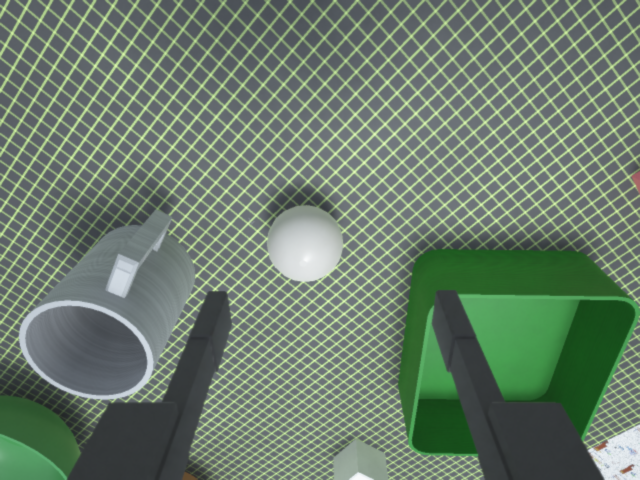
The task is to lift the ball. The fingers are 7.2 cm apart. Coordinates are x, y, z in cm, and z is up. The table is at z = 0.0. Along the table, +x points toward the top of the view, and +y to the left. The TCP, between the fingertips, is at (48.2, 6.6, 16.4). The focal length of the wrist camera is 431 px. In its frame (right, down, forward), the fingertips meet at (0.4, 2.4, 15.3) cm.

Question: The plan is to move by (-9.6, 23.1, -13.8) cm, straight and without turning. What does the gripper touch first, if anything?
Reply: The mug

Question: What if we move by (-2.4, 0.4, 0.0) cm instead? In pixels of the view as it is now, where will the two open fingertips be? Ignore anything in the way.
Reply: (224, 357) and (413, 357)

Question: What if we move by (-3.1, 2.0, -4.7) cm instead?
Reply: (215, 299) and (363, 298)
